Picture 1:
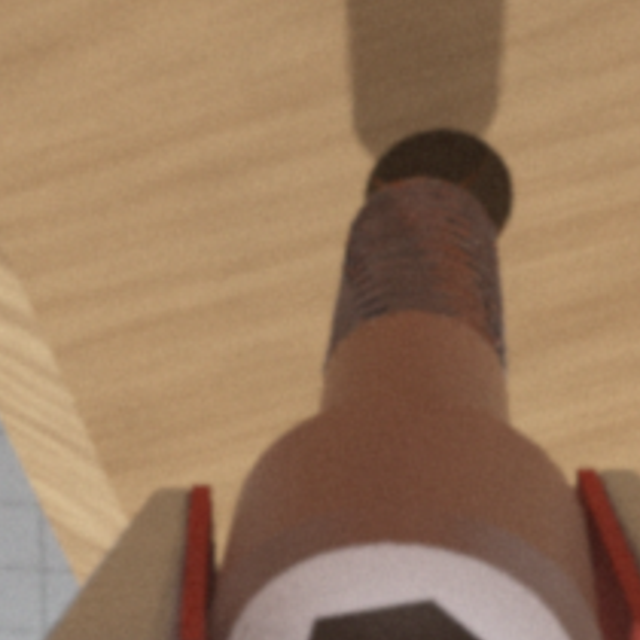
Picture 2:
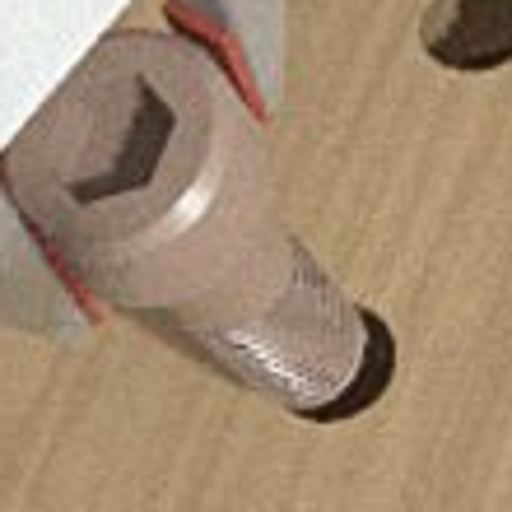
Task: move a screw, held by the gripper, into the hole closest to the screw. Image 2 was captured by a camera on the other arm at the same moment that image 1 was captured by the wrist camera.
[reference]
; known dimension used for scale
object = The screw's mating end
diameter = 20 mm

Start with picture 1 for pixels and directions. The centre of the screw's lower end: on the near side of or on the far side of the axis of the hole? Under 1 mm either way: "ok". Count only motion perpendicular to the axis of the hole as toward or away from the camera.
ok
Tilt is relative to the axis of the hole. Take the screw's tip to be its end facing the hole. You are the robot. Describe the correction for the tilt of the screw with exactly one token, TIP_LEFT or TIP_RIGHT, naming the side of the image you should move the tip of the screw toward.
TIP_LEFT
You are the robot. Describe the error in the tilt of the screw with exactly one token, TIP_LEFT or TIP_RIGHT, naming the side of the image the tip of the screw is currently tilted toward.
TIP_RIGHT
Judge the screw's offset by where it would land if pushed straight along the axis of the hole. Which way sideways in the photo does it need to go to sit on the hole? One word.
right
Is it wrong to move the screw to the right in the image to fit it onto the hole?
No
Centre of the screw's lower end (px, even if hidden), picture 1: (421, 245)
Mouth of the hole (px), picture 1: (439, 199)
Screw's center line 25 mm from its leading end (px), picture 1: (417, 340)
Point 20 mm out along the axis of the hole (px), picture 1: (453, 262)
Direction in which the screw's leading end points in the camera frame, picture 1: [0.11, -0.44, 0.89]
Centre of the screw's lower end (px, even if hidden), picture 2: (304, 348)
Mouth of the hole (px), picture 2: (332, 360)
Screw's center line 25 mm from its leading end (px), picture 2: (250, 291)
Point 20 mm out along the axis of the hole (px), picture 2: (299, 307)
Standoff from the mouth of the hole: 12.5 mm
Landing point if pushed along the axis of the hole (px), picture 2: (324, 381)
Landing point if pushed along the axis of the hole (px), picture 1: (414, 206)
